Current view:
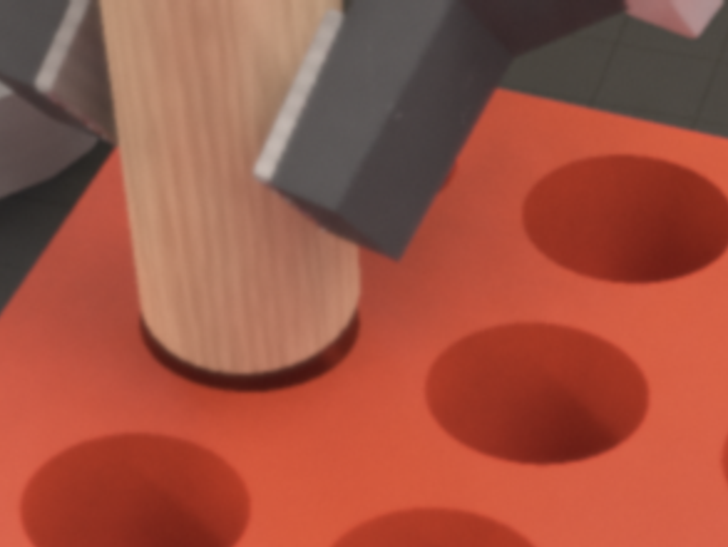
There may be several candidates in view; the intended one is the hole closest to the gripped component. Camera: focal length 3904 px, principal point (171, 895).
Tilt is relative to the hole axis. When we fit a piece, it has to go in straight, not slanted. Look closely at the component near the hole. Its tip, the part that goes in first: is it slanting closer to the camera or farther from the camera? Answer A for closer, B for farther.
B

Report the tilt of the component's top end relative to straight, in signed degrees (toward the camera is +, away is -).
+10°

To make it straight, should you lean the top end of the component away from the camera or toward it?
away

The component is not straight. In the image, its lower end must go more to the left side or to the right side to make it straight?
left

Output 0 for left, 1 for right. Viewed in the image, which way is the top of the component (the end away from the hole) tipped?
0

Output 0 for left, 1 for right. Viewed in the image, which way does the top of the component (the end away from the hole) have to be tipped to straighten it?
1
